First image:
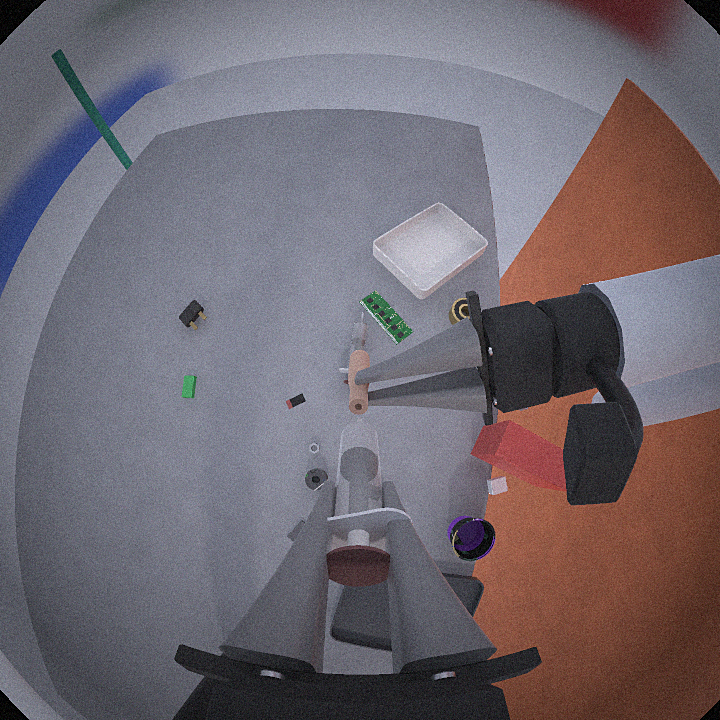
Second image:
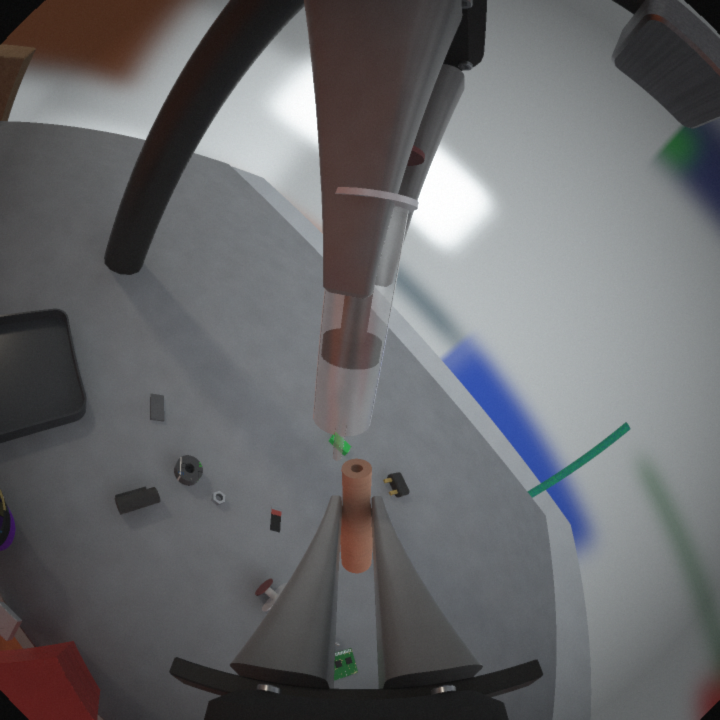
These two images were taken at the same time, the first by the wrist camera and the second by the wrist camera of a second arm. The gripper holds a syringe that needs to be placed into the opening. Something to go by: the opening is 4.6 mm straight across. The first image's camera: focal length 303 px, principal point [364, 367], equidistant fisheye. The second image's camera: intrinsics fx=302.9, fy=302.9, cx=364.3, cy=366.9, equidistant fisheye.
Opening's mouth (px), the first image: [358, 406]
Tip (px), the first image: [359, 420]
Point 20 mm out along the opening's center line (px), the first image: [358, 427]
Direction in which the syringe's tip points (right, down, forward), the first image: [-0.01, -0.32, 0.95]
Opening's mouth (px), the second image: [356, 468]
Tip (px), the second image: [336, 457]
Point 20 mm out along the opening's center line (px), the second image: [357, 425]
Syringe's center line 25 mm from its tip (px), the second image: [344, 402]
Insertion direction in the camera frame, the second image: [-0.02, 0.92, 0.39]
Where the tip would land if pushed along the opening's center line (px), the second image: [337, 465]
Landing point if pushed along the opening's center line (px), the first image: [359, 417]

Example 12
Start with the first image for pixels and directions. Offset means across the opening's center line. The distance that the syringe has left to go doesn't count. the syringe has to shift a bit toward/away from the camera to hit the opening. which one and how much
toward, 7.7 mm

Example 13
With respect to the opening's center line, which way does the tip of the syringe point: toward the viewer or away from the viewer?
Away

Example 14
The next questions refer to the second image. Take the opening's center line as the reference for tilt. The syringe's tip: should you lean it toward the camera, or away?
toward

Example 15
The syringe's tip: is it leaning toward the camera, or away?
away
